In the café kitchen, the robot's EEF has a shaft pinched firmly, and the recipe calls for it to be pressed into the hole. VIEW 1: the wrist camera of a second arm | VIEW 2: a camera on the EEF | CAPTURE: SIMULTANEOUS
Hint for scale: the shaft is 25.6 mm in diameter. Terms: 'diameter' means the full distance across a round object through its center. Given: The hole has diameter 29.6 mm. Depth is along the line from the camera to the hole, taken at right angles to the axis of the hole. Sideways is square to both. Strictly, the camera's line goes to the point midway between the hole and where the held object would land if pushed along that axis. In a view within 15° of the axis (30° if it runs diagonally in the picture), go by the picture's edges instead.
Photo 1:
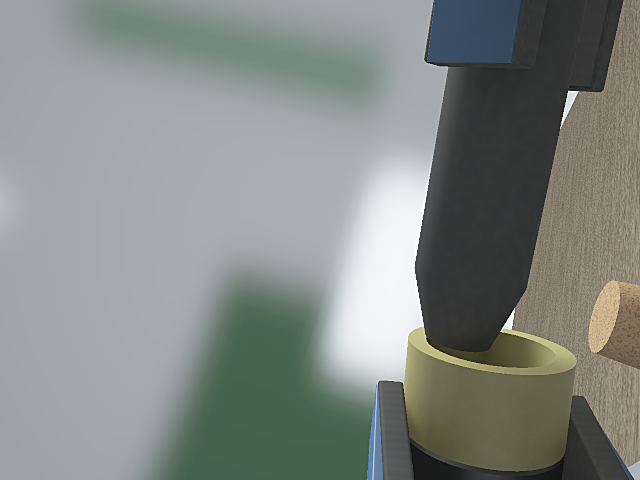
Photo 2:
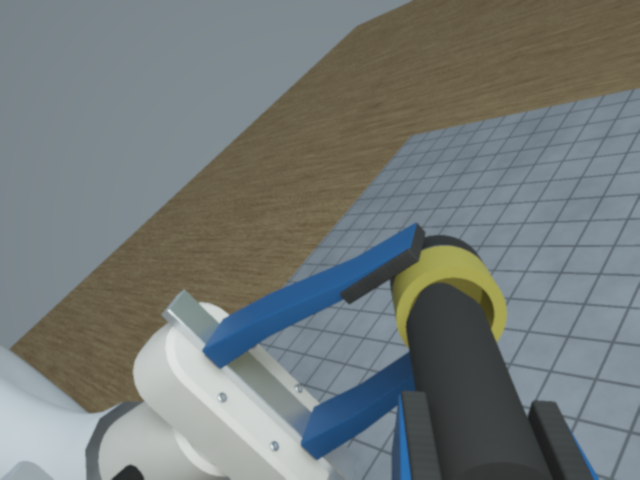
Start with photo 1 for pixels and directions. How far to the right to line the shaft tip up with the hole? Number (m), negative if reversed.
0.0074
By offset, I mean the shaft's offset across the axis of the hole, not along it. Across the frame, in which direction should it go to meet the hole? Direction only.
right
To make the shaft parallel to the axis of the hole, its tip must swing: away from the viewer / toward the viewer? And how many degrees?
2.5° toward
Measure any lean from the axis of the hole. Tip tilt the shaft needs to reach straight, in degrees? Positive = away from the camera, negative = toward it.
-2.5°
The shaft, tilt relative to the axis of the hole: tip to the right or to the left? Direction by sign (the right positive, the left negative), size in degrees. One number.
-4.7
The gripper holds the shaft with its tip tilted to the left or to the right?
The tip is tilted to the left.
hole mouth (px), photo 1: (489, 345)
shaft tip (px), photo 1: (457, 339)
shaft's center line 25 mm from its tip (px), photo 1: (476, 236)
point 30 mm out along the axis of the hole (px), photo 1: (503, 219)
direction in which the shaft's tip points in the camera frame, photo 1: [-0.13, 0.97, 0.19]
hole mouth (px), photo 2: (451, 317)
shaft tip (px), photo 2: (439, 302)
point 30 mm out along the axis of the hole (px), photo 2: (467, 361)
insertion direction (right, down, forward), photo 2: [0.05, -0.31, 0.95]
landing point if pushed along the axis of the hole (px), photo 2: (438, 301)
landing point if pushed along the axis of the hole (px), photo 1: (457, 342)
